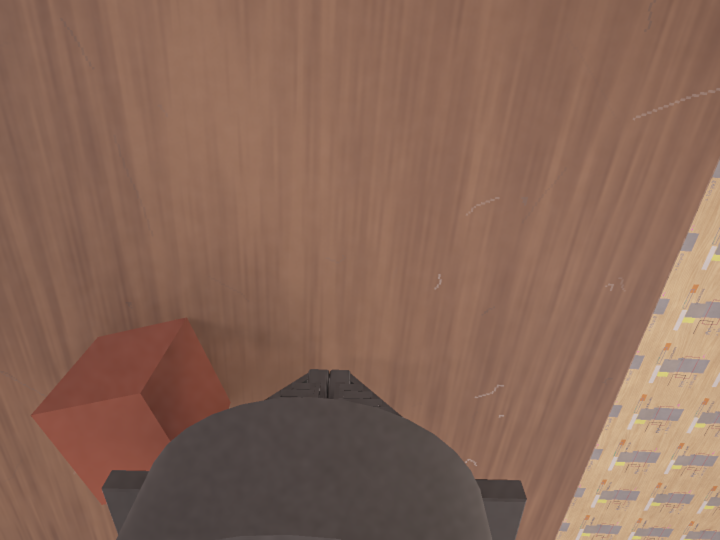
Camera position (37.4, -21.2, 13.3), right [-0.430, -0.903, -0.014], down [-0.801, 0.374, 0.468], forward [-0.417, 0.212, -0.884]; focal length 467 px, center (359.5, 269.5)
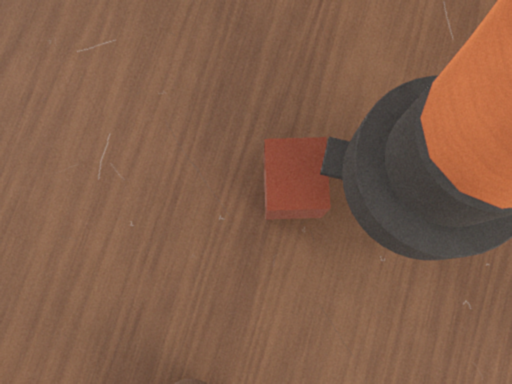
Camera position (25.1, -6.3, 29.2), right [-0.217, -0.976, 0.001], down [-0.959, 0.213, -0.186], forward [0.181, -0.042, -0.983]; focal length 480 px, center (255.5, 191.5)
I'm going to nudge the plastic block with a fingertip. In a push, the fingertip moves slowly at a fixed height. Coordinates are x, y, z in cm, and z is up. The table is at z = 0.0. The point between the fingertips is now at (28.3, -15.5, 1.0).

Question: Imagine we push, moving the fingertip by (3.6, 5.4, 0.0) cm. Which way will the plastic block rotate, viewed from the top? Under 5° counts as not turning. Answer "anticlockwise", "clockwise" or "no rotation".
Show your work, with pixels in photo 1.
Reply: The push goes from (329, 378) to (136, 355).
In photo 1, it goes mostly left.
The center of mass is at (145, 407). Projected to the push's height, it's at (156, 389).
The push's line passes above the center of mass.
Pushing left, above the center of mass, turns it counterclockwise.
Answer: anticlockwise

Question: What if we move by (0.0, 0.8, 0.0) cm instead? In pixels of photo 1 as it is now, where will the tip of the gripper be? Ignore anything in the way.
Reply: (307, 385)
